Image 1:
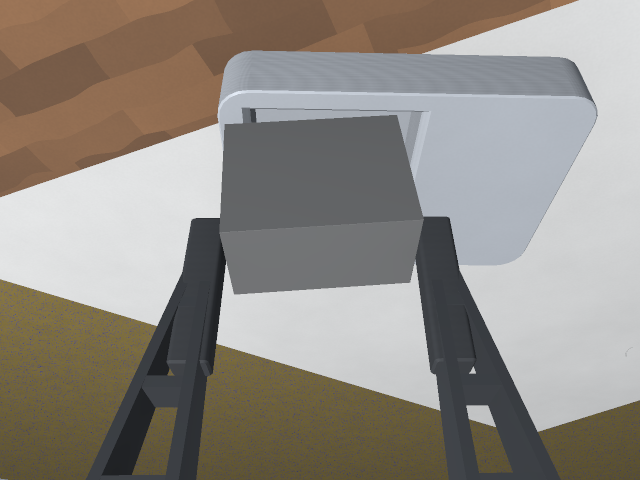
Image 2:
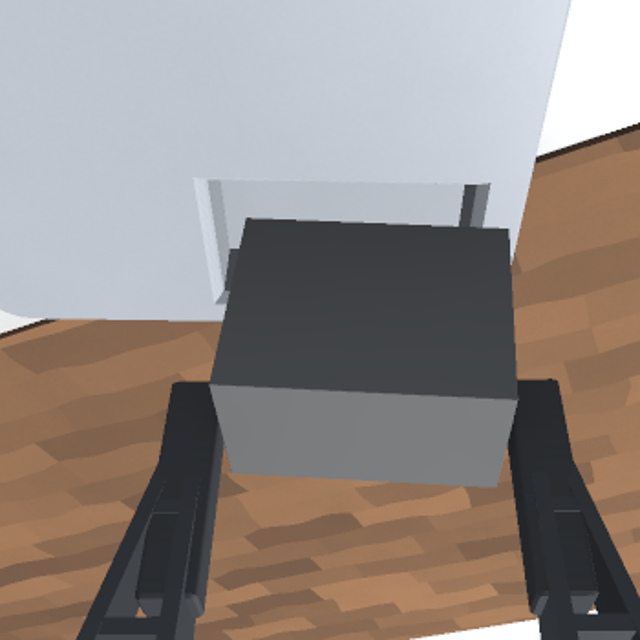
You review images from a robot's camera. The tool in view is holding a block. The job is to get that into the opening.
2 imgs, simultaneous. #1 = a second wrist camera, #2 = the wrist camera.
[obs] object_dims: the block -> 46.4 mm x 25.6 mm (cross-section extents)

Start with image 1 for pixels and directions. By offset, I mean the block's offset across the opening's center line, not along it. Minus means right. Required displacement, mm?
-6 mm
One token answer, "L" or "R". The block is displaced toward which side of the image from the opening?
L
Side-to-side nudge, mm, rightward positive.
6 mm
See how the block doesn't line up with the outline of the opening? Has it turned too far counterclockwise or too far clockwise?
counterclockwise
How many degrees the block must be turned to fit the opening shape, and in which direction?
2° clockwise
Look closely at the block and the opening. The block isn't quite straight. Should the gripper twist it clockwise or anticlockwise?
clockwise
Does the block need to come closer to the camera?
No.
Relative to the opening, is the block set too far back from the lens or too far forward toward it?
Too far forward toward the lens, 3 mm.
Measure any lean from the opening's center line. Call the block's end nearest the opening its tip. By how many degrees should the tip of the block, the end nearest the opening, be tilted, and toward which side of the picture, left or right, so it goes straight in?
4° to the right
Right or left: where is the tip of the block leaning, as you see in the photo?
left
